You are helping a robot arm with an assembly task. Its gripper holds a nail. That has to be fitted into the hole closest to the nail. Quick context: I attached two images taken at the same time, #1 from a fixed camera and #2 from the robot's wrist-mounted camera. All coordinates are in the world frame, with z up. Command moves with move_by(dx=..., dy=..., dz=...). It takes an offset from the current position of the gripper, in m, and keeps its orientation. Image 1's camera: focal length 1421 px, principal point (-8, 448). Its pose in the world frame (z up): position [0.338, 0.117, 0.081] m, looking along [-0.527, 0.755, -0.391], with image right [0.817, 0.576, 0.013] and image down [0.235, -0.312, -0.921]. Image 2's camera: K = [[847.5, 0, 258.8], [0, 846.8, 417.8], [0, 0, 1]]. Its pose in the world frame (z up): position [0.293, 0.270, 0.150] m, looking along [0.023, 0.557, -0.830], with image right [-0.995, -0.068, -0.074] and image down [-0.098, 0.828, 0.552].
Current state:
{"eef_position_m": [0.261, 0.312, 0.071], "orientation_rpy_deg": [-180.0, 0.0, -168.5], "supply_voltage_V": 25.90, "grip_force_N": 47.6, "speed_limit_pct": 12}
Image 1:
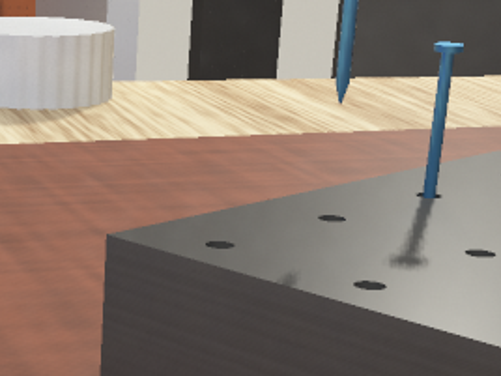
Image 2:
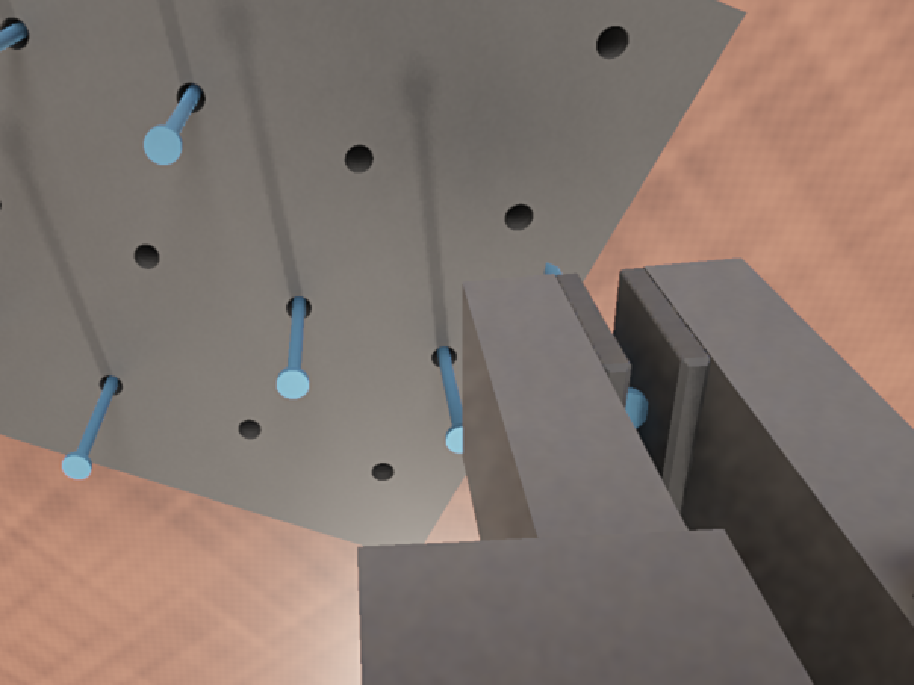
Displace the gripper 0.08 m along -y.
move_by(dx=0.000, dy=-0.080, dz=0.000)
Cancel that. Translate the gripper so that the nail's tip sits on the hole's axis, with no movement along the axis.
move_by(dx=0.001, dy=0.000, dz=0.000)
